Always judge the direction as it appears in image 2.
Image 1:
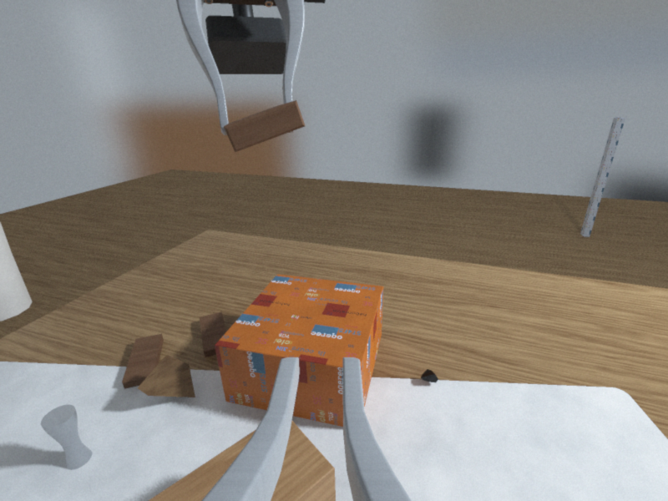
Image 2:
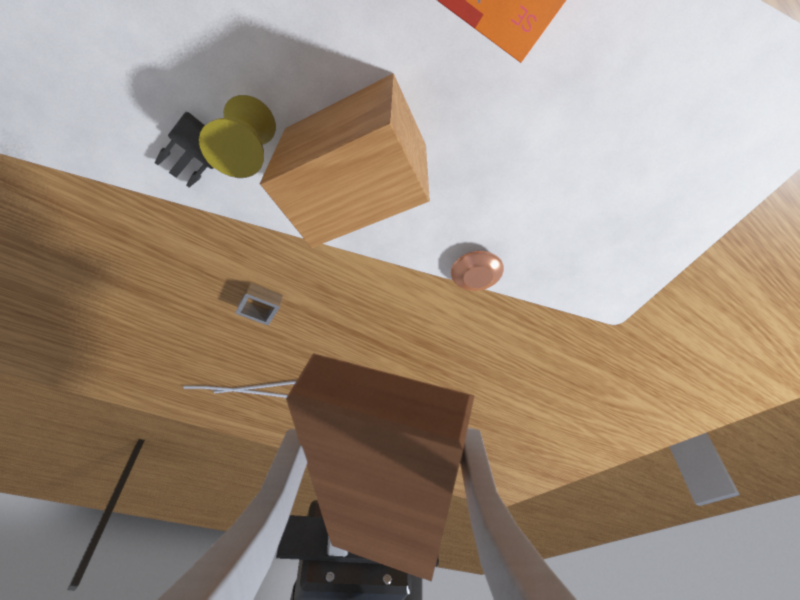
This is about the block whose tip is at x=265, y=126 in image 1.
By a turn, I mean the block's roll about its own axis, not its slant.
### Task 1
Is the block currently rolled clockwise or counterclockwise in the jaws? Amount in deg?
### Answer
clockwise, 17°

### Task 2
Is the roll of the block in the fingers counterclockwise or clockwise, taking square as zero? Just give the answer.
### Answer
clockwise

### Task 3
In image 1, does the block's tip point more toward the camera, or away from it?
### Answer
toward
